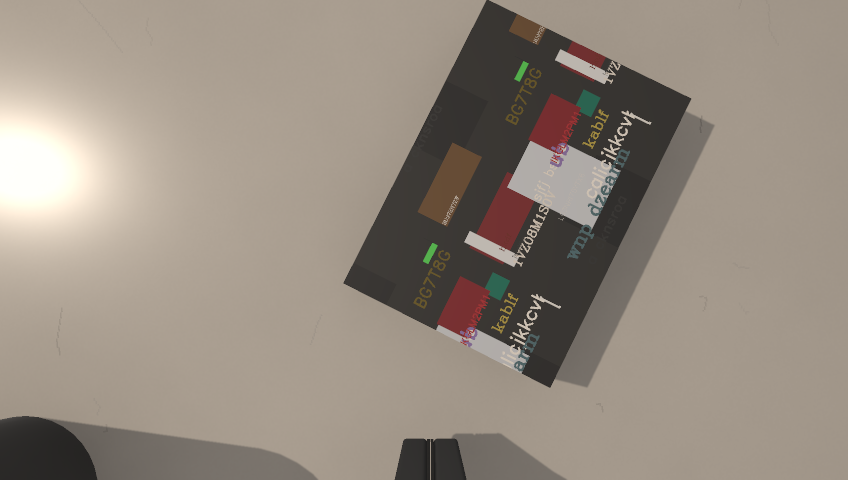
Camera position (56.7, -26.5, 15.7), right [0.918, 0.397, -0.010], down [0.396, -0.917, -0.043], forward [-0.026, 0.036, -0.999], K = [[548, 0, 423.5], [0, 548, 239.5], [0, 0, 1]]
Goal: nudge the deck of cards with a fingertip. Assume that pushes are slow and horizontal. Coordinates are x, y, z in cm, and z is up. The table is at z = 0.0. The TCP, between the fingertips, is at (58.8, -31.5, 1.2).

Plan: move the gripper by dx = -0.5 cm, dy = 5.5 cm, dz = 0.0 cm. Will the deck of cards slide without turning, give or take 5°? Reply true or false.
true

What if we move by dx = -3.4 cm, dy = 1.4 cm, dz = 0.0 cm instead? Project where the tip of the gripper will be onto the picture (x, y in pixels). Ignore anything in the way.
(333, 369)

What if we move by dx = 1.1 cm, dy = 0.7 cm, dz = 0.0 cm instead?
(480, 464)
